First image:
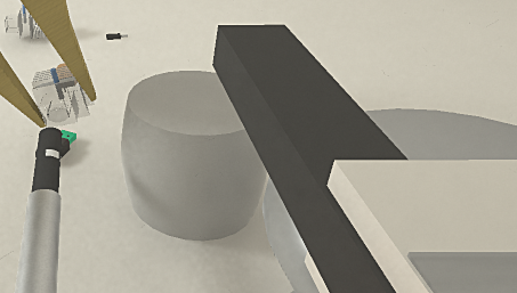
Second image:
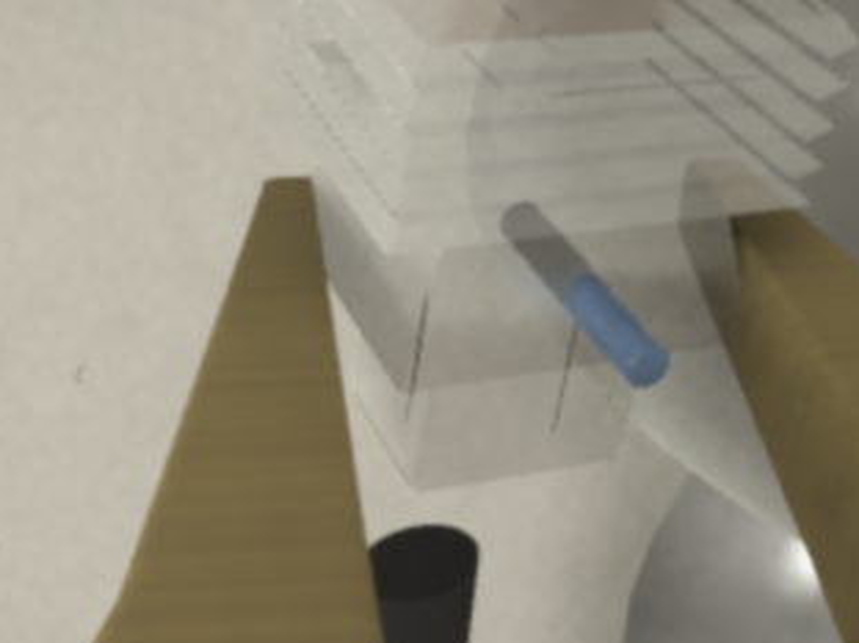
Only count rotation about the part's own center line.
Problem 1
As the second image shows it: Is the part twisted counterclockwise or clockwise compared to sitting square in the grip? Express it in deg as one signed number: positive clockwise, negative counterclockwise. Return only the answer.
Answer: -16
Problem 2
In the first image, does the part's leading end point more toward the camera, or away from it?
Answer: Toward
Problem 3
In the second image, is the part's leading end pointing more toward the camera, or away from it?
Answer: Away
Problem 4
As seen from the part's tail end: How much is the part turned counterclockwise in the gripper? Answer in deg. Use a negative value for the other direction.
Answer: +16
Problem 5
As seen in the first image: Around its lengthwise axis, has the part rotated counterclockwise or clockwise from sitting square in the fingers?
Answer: Clockwise
